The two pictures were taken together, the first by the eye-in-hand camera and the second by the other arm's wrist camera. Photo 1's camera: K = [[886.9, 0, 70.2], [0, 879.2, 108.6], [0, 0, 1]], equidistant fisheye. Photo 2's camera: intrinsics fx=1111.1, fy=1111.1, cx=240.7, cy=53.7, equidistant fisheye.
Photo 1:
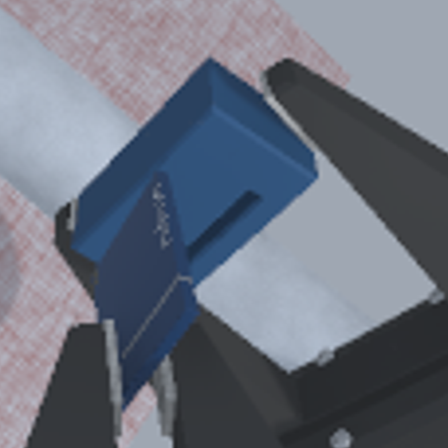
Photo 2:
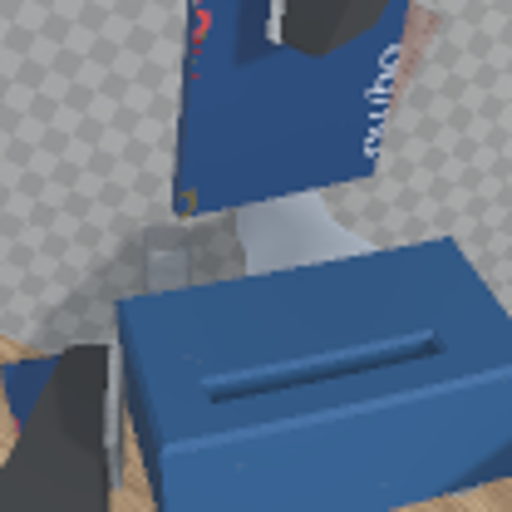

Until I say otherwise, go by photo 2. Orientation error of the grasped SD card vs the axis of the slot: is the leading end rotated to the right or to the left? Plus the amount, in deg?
7 deg left

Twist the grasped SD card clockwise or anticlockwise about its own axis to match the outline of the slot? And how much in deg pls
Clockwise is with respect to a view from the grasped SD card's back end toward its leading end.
10 deg clockwise

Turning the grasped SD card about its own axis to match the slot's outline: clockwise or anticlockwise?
Clockwise

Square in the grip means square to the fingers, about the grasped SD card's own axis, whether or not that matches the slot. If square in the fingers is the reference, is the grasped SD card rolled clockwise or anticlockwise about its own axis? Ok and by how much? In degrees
25 deg clockwise

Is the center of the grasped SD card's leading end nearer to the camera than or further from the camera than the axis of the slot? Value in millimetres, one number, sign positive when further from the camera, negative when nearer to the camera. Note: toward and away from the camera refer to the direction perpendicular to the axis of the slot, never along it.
+17.0

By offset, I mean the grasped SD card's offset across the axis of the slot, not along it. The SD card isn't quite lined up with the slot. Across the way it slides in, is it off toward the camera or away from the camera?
away

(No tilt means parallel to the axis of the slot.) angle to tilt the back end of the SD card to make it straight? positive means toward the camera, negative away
-4°

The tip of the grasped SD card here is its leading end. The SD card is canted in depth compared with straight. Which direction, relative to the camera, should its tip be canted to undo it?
Toward the camera
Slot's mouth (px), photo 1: (208, 237)
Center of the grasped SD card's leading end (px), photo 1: (128, 225)
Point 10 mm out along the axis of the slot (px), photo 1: (210, 274)
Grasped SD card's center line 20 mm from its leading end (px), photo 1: (141, 309)
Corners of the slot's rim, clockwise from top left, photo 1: (161, 272), (248, 192), (259, 199), (172, 278)
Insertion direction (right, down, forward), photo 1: [0.10, -0.54, 0.84]
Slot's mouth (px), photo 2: (325, 366)
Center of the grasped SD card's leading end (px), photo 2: (276, 192)
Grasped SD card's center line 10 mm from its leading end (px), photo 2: (287, 117)
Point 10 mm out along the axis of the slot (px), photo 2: (327, 290)
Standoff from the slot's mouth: 10.0 mm
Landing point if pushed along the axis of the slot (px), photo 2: (276, 265)
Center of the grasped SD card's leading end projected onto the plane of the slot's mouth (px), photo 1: (131, 188)
